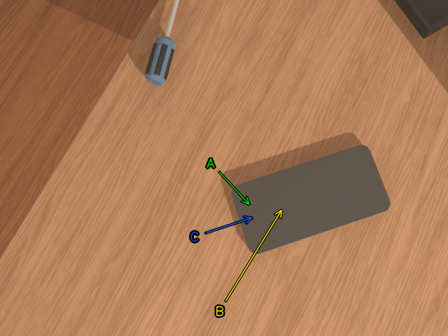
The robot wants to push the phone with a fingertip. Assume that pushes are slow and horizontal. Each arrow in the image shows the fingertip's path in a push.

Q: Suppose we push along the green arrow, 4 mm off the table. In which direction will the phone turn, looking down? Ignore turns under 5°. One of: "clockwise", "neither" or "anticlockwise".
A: anticlockwise
